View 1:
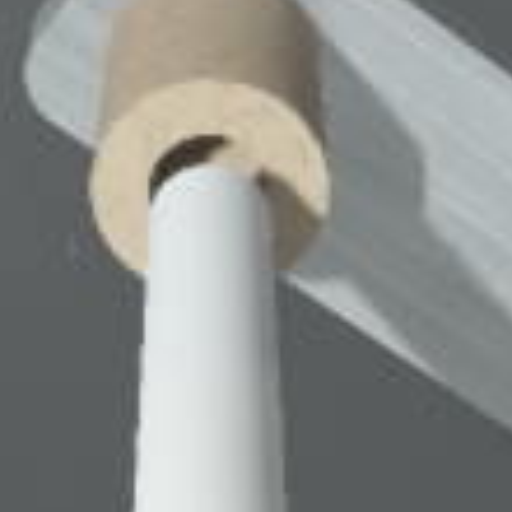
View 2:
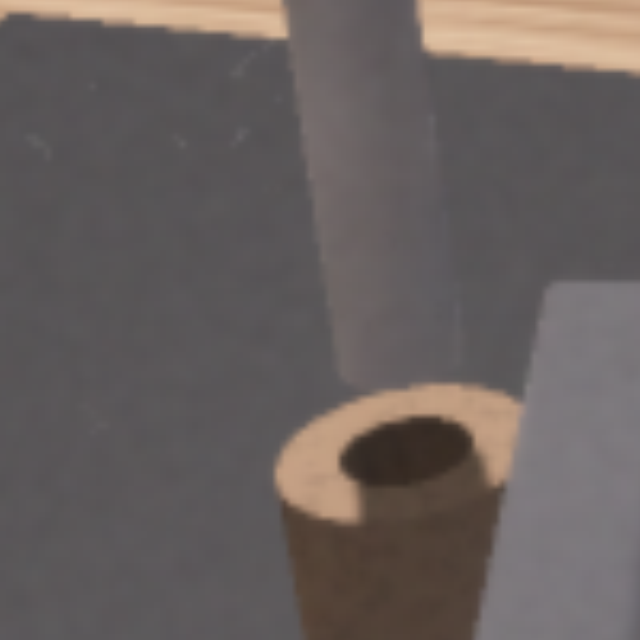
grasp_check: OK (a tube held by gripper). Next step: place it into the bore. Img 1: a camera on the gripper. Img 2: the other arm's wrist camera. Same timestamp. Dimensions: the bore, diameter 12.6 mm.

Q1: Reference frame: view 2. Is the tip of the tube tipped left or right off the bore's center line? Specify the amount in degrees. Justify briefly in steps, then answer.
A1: Tip at [401, 359]
30 mm back along its center line: [359, 64]
If it were straight, that would be at [354, 65]
The difference has a component of 5.0 px right
At about 11.27 px/mm, that's 5.0 / 11.27 = 0.4 mm
Its tail end leans asin(0.4 / 30) = 1° that way, so its tip points left
Answer: 1 deg left
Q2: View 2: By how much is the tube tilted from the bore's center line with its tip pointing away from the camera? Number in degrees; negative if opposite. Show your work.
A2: If it were straight, the tube would be seen about 62° from end-on
It's seen about 62° from end-on
Its tail end leans 62 - 62 = 0°
Answer: 0
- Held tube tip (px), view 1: [210, 219]
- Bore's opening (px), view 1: [209, 191]
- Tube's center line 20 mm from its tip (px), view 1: [210, 315]
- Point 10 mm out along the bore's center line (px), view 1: [208, 235]
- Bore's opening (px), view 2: [406, 451]
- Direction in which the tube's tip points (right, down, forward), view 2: [0.08, 0.95, 0.31]
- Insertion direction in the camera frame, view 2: [0.09, 0.94, 0.32]
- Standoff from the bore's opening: 9.1 mm
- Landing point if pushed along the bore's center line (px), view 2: [415, 444]
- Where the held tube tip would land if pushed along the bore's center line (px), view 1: [211, 180]
